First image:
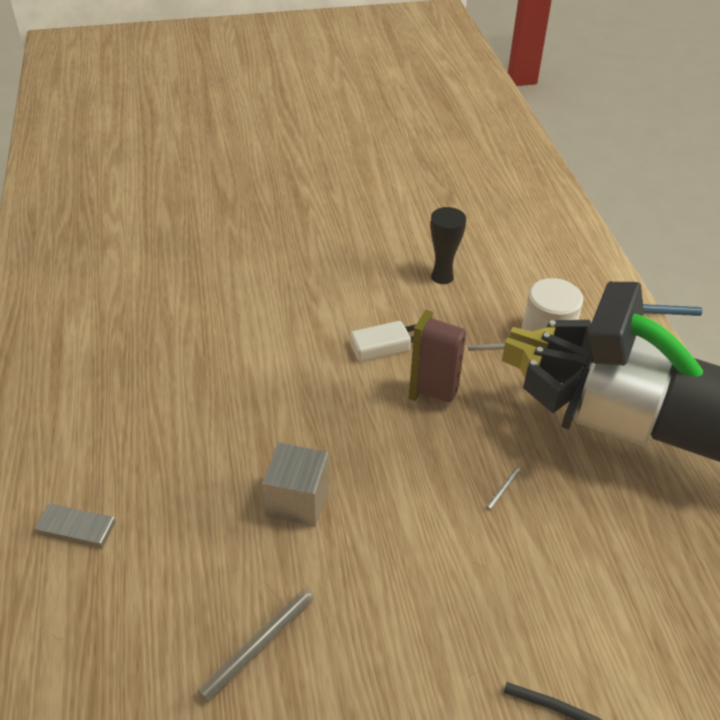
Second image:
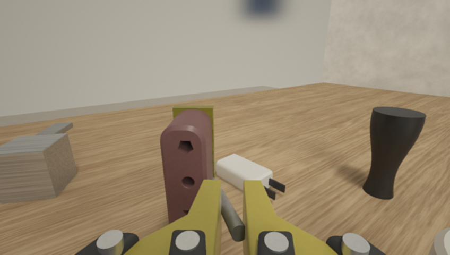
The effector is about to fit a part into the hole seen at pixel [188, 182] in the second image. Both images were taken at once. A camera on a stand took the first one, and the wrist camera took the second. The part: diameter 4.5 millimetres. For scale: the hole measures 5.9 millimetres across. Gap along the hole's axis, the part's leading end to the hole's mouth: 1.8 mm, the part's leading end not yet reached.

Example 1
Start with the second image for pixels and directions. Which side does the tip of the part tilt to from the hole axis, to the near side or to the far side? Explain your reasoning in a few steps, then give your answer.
Tip at (212, 182)
30 mm back along its center line: (227, 210)
If it were straight, that would be at (204, 234)
The difference has a component of 23.8 px to the near side
At about 2.49 px/mm, that's 23.8 / 2.49 = 9.6 mm
Its back end leans asin(9.6 / 30) = 19° that way, so its tip points to the far side
=> far side
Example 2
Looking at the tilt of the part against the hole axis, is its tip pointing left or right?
left
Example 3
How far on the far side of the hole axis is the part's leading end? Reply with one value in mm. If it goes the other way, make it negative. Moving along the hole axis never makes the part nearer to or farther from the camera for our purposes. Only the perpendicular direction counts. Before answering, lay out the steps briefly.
The second image: tip at (212, 182), hole at (188, 182)
The first image: tip at (468, 348), hole at (460, 358)
Let g be the gap along the axis, d the offset away from the second image's camera, and s the offset to the right in the second image
s ≈ 11.0 mm
In the second image it looks -3.2 mm out along the axis: 0.58 g + 0.81 d - 0.07 s = -3.2
In the first image it looks 3.1 mm out along the axis: 0.98 g + 0.1 d + 0.16 s = 3.1
Solving: g = 1.8 mm, d = -4.3 mm
=> -4.3
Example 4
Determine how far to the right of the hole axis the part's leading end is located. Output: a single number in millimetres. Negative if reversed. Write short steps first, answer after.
Tip at (212, 182), hole at (188, 182)
Gap along the axis ≈ 1.8 mm
Pushed straight in, it lands at (213, 180)
Its miss has a component of 23.6 px right
Scale that way ≈ 2.15 px/mm
Offset = 23.6 / 2.15 = 11.0 mm
=> 11.0
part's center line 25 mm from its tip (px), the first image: (500, 346)
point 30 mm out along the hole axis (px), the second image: (170, 233)
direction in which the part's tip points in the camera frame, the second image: [-0.23, -0.05, 0.97]
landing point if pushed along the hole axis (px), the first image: (466, 347)
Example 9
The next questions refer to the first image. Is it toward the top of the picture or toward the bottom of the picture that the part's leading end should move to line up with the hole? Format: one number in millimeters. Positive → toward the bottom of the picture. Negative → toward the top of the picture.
9.4
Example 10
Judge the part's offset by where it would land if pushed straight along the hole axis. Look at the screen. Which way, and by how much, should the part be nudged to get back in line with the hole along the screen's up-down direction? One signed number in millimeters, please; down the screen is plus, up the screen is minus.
+9.4 mm
